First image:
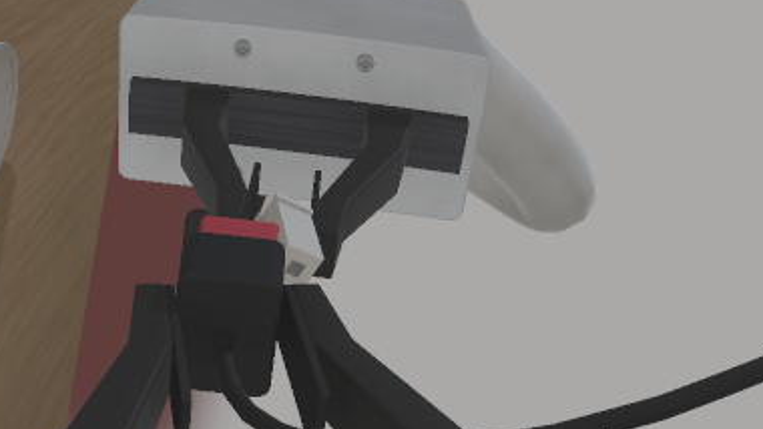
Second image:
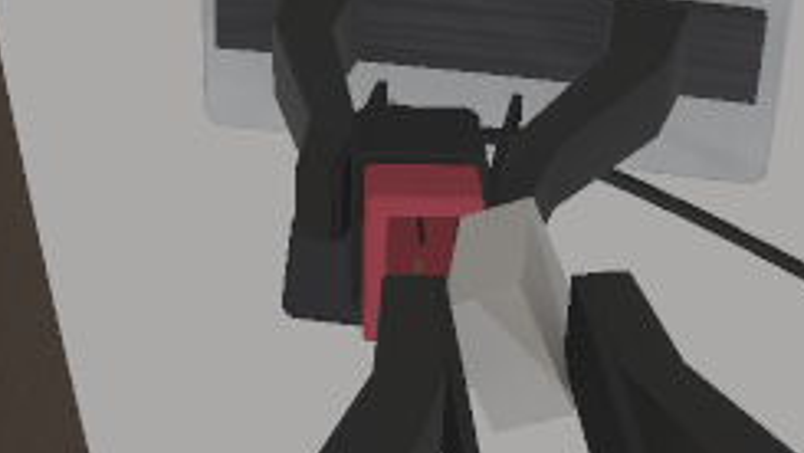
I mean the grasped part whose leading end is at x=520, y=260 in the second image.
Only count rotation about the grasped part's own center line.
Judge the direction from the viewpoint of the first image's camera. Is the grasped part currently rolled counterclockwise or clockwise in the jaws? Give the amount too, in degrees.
clockwise, 25°
